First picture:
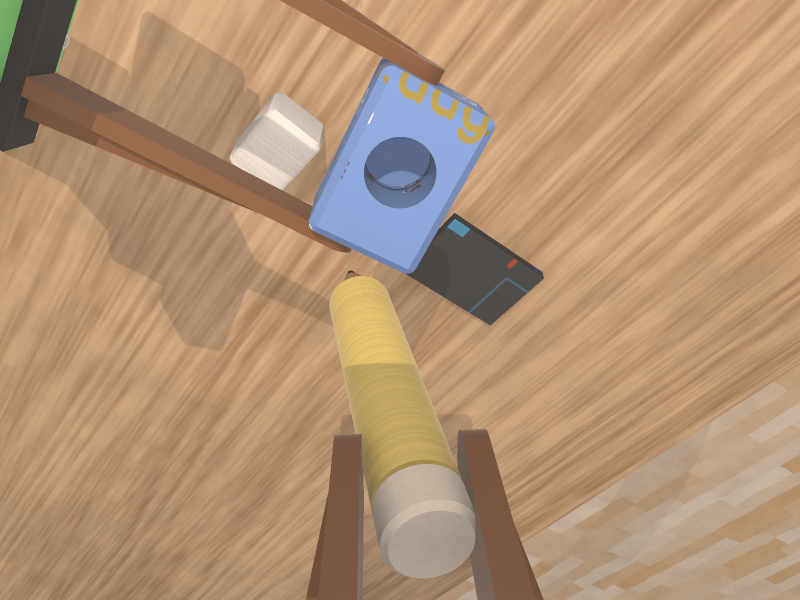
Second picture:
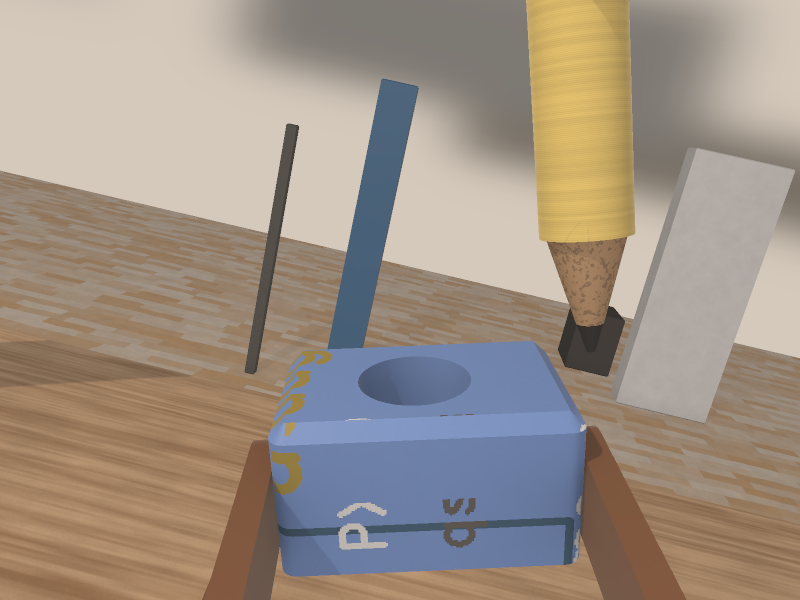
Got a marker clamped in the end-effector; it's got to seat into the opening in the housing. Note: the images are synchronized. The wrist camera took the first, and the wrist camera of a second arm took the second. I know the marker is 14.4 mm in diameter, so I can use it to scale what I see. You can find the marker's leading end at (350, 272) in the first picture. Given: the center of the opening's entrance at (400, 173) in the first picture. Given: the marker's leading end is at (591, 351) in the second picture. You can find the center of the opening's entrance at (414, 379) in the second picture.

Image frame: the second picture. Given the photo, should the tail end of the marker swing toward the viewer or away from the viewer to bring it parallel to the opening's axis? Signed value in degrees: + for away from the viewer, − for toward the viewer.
-7.0
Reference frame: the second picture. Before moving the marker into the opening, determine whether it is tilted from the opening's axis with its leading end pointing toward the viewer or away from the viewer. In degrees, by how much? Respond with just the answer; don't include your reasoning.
7.0° toward
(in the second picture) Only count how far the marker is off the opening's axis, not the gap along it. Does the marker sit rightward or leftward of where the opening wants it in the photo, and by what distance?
Rightward, 28.0 mm
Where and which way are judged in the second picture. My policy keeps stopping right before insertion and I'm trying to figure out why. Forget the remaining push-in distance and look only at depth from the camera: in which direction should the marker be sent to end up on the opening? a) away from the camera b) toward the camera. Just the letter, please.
b
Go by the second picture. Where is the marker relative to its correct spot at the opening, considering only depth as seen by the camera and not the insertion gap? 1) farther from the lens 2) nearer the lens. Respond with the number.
1
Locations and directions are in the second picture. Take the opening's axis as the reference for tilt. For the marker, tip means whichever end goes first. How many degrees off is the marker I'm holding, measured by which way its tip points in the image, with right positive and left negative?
4.4°
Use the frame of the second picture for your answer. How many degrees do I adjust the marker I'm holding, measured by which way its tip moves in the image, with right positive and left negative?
-4.4°
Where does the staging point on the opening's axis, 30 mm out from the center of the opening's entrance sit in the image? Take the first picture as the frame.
(405, 210)
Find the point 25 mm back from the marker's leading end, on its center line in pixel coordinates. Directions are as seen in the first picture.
(363, 316)
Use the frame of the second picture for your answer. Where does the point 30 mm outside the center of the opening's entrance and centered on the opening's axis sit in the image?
(408, 193)
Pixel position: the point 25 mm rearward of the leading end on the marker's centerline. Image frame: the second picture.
(584, 193)
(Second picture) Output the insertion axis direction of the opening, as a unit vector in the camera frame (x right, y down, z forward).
[0.04, 0.95, 0.32]
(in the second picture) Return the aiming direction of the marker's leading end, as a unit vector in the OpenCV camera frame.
[0.09, 0.98, 0.20]
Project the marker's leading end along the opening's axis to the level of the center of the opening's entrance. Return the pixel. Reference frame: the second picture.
(589, 371)
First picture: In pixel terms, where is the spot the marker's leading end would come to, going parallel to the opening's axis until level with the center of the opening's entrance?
(350, 267)
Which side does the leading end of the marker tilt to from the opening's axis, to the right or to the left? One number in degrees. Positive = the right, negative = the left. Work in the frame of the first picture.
-8.2
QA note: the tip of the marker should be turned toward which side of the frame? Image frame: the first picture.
Right
